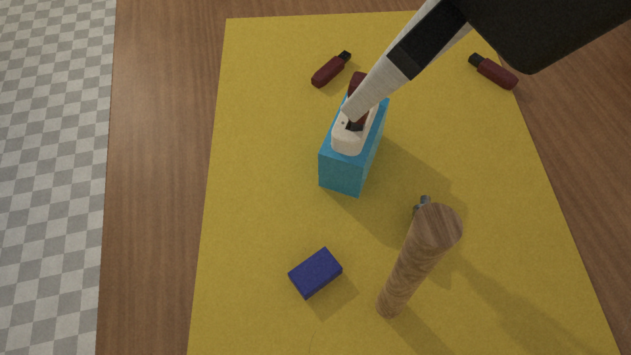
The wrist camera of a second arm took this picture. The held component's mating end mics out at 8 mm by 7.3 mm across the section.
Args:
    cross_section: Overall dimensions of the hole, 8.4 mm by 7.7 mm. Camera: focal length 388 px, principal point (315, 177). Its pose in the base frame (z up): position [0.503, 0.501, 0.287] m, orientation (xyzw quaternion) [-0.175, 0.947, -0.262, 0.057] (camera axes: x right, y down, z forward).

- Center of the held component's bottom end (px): (358, 126)
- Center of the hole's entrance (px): (352, 125)
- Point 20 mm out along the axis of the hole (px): (354, 104)
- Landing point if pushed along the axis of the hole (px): (358, 127)

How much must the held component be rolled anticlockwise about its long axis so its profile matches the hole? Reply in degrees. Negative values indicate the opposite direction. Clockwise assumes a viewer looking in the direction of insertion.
1

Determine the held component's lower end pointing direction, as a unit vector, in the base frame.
[-0.02, -0.14, -0.99]

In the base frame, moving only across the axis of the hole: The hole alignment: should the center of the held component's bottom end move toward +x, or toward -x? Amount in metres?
+x, 0.0037 m

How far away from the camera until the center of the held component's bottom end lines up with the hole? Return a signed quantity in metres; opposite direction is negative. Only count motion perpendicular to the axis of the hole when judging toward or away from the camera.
0.0008

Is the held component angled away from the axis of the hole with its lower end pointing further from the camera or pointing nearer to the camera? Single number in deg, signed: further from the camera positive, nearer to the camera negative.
7

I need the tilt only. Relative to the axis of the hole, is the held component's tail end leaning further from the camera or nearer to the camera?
Nearer

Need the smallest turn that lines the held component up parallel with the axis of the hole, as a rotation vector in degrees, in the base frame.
[8, -1, 0]

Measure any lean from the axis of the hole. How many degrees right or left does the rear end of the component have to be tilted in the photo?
3° right.

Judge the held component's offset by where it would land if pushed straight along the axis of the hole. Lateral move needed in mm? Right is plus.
-3.7 mm

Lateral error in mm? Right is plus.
3.7 mm
